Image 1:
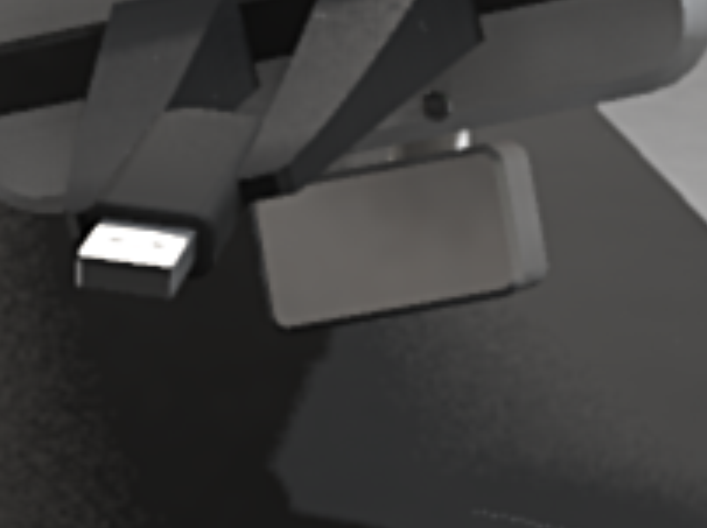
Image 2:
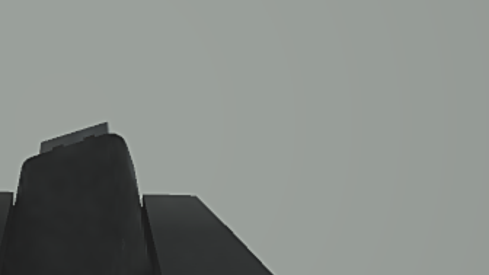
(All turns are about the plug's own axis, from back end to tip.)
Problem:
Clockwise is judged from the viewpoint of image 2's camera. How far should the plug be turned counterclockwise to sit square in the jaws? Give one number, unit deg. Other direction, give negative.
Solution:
-19
